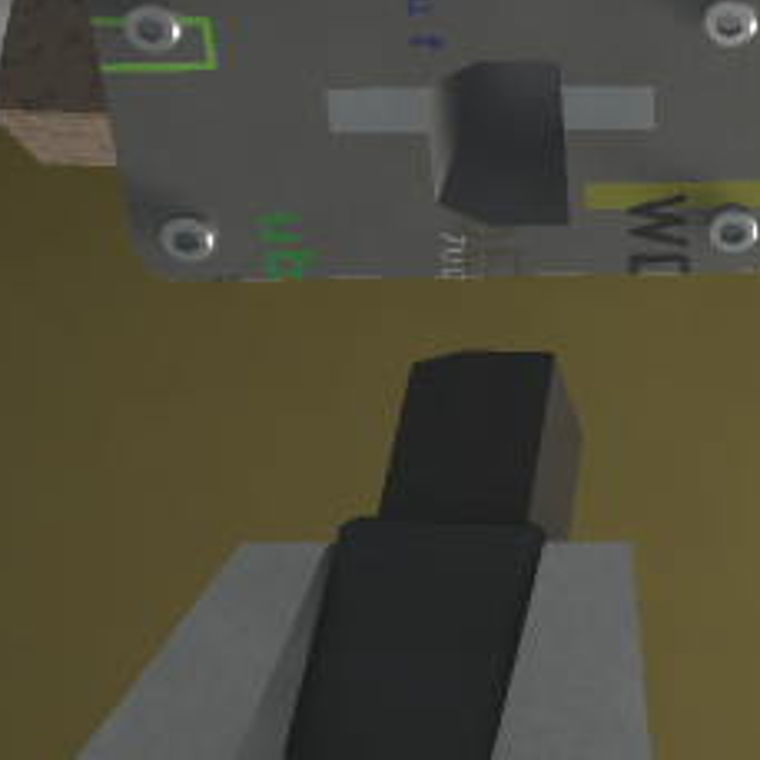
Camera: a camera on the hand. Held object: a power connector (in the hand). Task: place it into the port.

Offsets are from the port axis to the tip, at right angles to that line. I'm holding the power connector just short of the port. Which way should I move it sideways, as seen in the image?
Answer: Left.
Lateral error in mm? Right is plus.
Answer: 5.4 mm
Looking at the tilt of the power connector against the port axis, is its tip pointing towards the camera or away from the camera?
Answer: towards
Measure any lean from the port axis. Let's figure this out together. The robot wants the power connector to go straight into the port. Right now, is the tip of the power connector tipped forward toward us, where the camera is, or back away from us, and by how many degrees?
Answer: Forward toward us, 26 degrees.
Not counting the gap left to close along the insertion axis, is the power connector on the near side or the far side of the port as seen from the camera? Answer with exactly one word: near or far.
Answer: far
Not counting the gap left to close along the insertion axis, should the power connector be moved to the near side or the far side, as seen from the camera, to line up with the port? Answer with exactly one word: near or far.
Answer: near
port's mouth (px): x=497, y=146
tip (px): x=499, y=392
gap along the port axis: 17.3 mm
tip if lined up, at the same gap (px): x=456, y=278
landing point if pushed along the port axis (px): x=533, y=249
